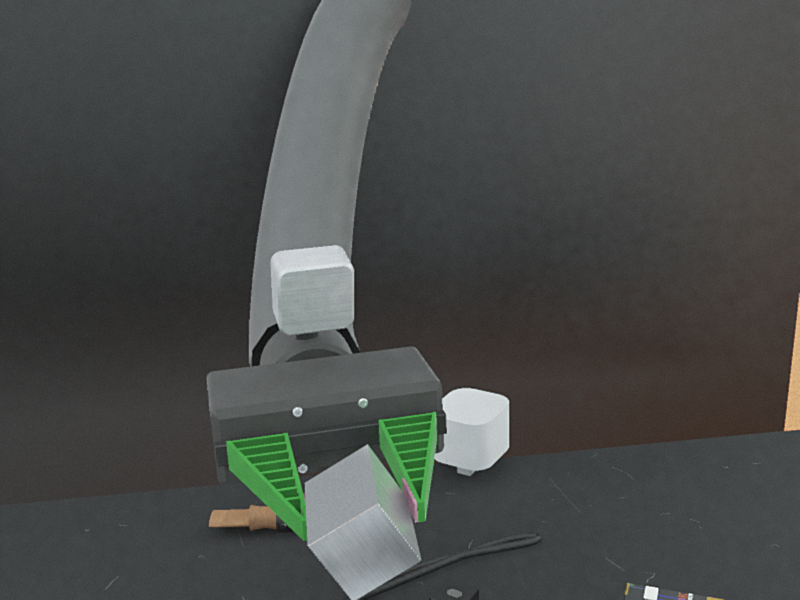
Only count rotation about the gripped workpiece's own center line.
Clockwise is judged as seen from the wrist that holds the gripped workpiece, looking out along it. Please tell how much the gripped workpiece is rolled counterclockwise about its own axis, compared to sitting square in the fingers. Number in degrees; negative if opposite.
-30

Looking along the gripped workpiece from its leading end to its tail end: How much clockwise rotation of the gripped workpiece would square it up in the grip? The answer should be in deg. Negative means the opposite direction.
+30

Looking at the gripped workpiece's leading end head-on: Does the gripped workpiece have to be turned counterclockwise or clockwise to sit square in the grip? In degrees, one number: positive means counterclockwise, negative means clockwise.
-30

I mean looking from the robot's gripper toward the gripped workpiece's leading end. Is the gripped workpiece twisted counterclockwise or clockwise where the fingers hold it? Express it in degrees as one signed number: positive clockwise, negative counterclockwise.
+30
